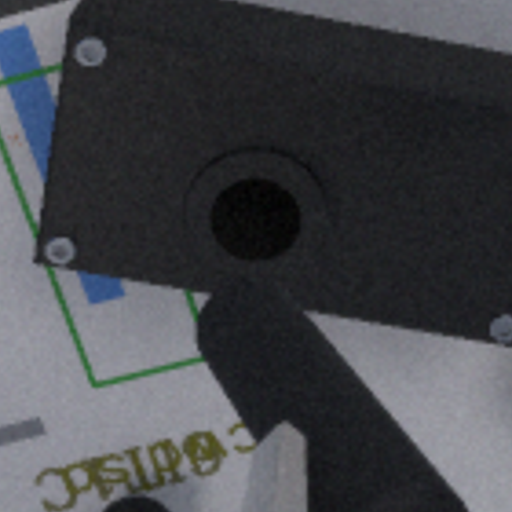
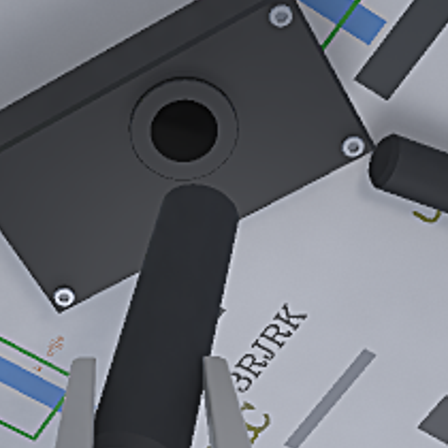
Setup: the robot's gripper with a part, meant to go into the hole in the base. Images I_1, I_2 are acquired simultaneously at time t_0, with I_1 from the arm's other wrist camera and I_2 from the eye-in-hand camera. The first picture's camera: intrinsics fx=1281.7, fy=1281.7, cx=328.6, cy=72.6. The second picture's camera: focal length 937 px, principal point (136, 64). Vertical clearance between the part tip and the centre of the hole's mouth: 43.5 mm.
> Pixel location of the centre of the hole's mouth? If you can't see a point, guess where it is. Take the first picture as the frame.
(255, 220)
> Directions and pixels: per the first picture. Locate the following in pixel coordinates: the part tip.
(243, 320)
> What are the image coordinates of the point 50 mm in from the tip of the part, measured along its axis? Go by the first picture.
(358, 480)
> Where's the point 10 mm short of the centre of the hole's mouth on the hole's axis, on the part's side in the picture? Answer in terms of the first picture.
(253, 242)
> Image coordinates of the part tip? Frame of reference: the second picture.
(200, 208)
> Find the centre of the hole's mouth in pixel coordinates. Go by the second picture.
(184, 131)
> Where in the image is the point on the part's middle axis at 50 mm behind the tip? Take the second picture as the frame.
(153, 389)
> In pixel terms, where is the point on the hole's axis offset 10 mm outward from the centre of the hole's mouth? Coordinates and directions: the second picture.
(186, 146)
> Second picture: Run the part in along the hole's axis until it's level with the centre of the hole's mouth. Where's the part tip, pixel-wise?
(188, 134)
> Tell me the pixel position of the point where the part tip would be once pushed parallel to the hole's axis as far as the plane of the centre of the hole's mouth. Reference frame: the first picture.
(254, 212)
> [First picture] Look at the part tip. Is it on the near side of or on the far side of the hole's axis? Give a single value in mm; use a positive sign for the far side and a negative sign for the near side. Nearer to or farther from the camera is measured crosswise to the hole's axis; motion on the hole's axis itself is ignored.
-1.6
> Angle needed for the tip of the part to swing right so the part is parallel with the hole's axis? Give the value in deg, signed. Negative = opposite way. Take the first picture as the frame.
21
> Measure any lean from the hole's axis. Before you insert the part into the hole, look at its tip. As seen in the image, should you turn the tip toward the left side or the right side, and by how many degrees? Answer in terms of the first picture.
The right side, 21 degrees
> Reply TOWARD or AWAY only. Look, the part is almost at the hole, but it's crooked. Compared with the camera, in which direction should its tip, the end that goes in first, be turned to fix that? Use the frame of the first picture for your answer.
TOWARD
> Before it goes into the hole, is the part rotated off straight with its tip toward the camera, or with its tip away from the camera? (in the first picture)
It's rotated with its tip away from the camera.
